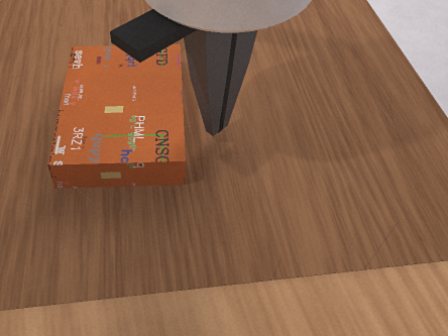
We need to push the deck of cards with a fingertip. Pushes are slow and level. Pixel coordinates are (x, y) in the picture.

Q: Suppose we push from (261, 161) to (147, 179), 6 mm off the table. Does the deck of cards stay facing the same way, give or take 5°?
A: No
